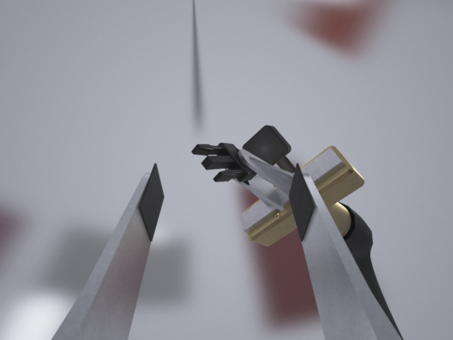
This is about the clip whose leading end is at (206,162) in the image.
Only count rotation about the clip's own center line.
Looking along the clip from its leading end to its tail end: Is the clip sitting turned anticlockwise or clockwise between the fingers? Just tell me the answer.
Anticlockwise
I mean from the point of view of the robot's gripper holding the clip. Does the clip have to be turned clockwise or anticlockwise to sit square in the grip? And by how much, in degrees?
Anticlockwise, 4°
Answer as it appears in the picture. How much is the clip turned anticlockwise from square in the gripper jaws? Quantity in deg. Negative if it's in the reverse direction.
4
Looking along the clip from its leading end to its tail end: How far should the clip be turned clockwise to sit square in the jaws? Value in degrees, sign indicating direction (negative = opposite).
4
